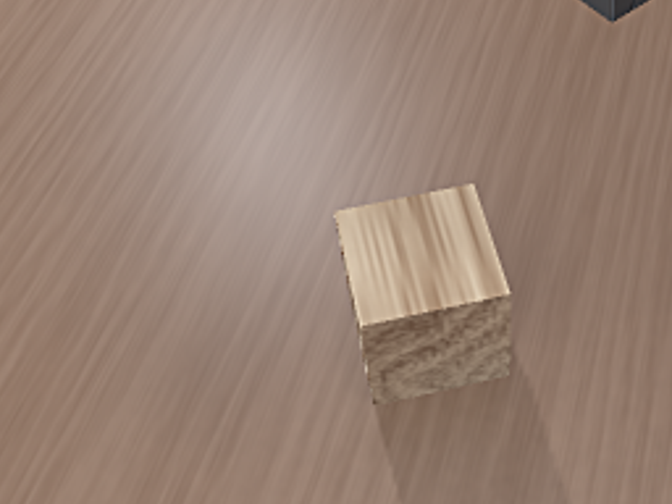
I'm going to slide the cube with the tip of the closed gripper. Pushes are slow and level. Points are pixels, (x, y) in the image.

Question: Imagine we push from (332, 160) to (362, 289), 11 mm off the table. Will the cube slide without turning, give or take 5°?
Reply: No

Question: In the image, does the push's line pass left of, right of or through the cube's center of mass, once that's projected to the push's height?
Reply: Left of it

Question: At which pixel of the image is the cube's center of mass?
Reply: (423, 295)
